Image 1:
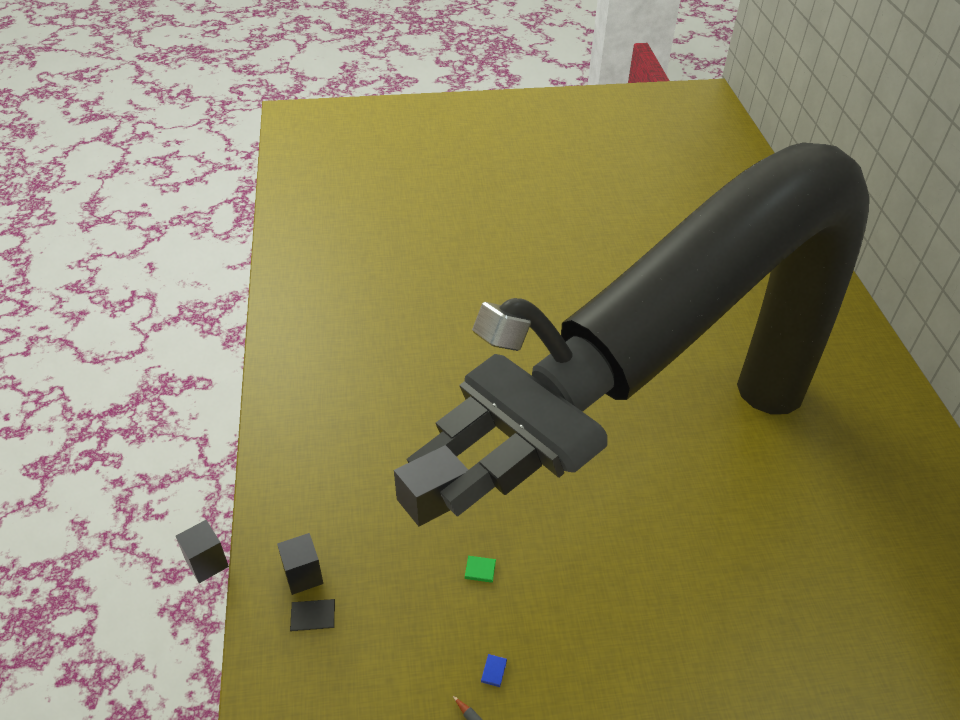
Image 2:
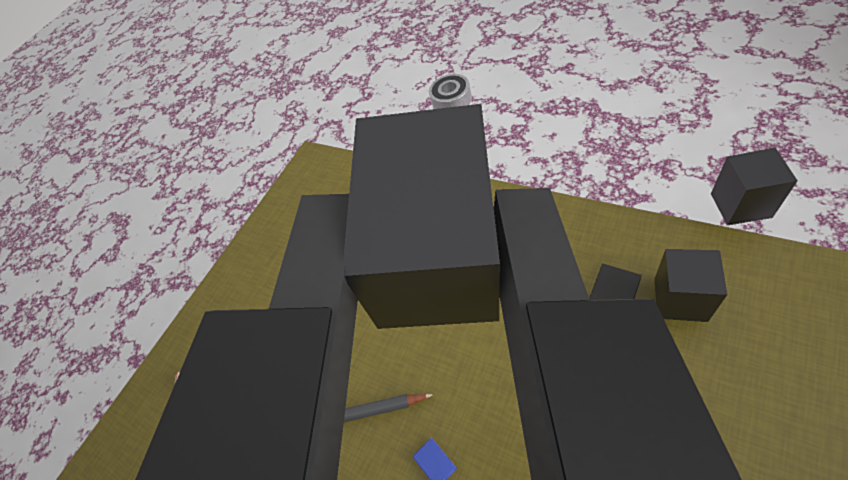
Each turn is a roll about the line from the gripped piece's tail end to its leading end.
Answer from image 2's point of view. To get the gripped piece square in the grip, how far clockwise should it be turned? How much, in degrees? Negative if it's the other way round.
+7

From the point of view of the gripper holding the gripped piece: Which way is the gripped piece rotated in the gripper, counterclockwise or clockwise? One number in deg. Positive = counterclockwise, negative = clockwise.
+7

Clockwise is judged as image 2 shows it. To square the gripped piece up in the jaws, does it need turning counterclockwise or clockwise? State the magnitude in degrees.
Clockwise, 7 deg
